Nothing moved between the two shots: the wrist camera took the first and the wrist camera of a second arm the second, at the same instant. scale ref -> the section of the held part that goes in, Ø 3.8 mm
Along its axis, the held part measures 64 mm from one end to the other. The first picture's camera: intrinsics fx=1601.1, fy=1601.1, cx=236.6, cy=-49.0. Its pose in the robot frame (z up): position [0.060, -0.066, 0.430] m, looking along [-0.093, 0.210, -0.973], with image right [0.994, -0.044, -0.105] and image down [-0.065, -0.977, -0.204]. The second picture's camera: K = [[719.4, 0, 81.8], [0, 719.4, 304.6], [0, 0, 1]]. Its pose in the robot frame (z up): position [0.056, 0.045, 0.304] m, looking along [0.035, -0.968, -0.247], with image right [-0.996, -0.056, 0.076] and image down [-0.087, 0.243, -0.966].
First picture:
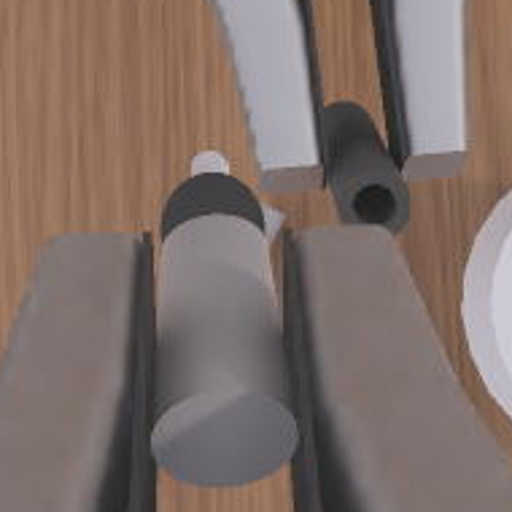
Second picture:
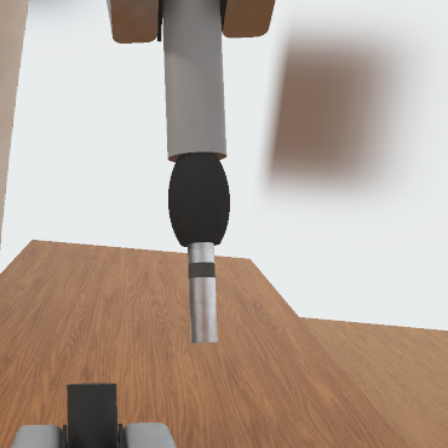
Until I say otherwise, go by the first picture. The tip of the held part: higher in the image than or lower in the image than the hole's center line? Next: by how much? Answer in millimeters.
5.3 mm higher

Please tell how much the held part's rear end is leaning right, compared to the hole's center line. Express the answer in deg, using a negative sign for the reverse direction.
0.4

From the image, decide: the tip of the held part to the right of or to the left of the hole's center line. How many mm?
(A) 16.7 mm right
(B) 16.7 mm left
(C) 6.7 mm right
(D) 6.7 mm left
B

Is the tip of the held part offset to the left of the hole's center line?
Yes

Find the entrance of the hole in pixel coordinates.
[374, 206]

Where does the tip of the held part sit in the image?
[209, 169]

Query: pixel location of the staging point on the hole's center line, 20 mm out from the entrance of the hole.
[399, 265]

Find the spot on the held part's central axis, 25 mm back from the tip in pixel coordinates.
[213, 243]

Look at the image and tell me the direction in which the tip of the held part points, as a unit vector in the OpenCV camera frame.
[-0.03, -0.11, 0.99]

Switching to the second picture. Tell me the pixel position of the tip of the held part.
[204, 342]

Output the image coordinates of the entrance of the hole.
[91, 384]

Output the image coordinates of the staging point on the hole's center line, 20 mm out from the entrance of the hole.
[88, 253]

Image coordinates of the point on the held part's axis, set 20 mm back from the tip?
[198, 204]

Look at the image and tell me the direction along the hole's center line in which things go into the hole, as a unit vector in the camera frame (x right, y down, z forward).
[0.02, 1.00, -0.07]

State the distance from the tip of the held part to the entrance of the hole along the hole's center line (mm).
5.7

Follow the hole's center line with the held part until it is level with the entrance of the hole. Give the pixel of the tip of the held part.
[205, 383]

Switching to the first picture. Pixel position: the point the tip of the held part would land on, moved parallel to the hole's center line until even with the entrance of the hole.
[209, 155]

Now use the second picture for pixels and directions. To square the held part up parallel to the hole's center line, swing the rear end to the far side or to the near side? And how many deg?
0.0°

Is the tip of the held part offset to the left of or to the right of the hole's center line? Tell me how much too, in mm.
16.6 mm right

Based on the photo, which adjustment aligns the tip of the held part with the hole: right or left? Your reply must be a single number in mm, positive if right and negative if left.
-16.6

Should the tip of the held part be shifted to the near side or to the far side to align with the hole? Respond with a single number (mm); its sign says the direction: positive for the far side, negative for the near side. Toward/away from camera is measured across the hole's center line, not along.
5.6

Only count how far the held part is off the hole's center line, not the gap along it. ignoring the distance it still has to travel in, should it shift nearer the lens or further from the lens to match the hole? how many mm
further from the lens, 5.6 mm
